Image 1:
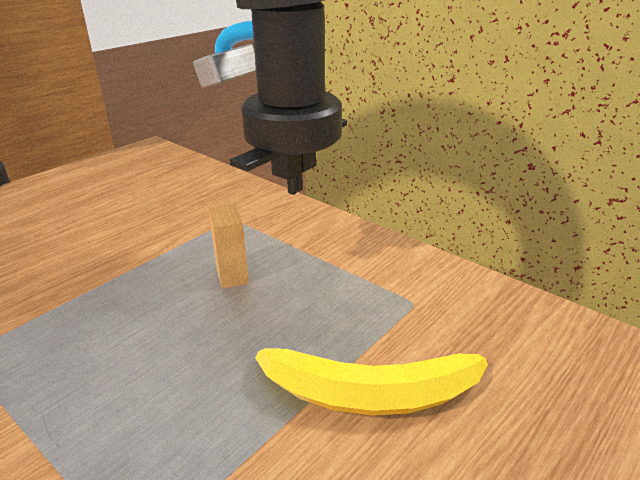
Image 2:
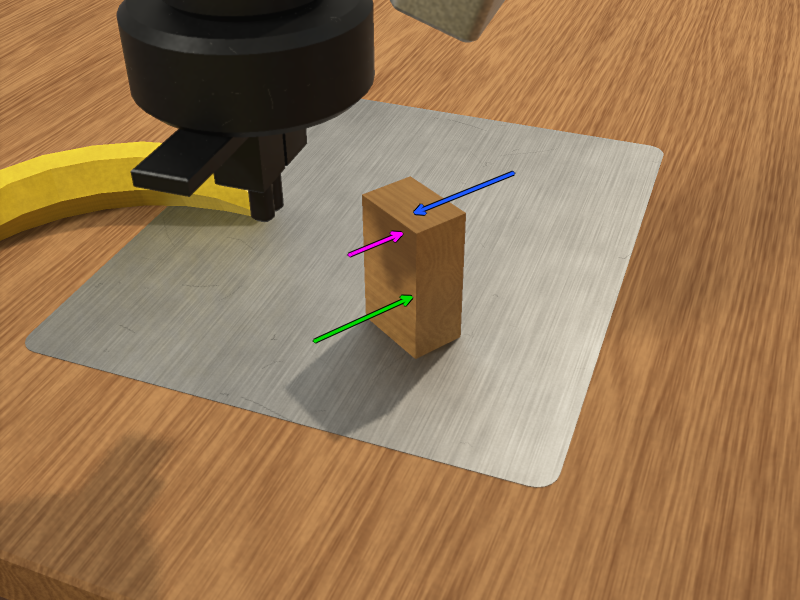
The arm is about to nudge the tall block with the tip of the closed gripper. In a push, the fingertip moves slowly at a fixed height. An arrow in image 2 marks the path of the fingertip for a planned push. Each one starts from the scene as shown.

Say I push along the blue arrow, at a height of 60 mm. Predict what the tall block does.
It starts to tip over.

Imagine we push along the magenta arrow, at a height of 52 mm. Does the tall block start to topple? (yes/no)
yes
